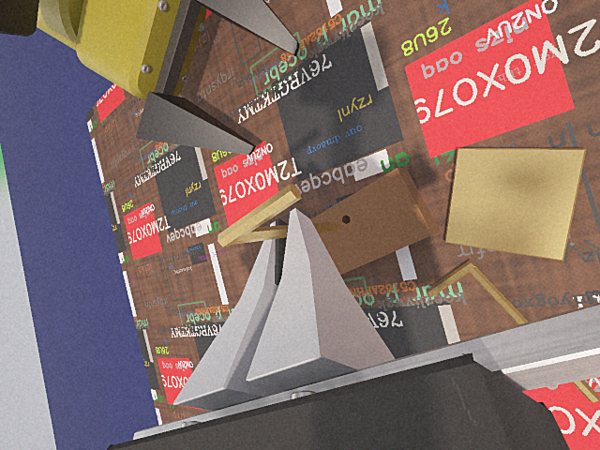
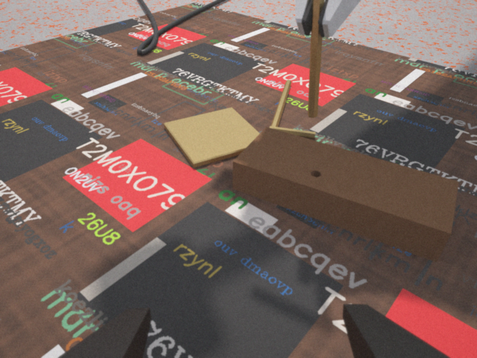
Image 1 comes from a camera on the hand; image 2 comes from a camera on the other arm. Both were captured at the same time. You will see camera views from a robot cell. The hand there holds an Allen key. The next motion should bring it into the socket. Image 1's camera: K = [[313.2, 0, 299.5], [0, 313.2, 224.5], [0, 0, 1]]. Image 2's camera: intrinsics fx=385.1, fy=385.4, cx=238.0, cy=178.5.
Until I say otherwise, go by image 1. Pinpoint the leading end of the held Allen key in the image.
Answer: (337, 226)
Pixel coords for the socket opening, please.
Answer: (346, 219)
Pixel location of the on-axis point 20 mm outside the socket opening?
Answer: (328, 223)
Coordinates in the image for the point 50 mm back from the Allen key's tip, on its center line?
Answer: (273, 232)
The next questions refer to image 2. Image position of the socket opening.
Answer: (315, 173)
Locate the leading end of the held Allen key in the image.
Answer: (312, 115)
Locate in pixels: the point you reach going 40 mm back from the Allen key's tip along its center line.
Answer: (317, 15)
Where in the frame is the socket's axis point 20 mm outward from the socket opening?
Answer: (322, 135)
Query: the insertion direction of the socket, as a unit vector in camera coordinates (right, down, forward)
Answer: [-0.02, 0.79, 0.62]
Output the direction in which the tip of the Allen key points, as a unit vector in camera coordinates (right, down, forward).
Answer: [0.07, 0.78, 0.62]
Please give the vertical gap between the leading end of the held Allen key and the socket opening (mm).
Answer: 25 mm
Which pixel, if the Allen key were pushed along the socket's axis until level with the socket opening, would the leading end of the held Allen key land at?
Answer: (305, 164)
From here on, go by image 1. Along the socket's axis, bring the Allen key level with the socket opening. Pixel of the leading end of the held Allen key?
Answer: (359, 220)
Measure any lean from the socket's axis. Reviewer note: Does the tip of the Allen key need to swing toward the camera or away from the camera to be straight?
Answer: The tip needs to swing 4° toward the camera.
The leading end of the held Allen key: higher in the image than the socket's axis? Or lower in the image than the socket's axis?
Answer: lower
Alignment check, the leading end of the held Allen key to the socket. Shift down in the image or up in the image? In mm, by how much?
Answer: up, 2 mm
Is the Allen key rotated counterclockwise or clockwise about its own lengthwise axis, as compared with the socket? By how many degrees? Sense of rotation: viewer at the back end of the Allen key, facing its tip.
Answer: Unclear from this view: somewhere between 2° clockwise and 27° counterclockwise. A closer look or another angle would help.
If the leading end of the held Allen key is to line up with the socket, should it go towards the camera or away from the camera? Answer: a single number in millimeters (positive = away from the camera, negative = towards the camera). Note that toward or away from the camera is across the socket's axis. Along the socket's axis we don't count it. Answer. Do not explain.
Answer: +7
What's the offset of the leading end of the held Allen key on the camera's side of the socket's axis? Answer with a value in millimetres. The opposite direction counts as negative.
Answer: +7
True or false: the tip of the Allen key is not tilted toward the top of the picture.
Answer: True
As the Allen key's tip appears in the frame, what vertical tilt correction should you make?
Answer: Tip tilted up
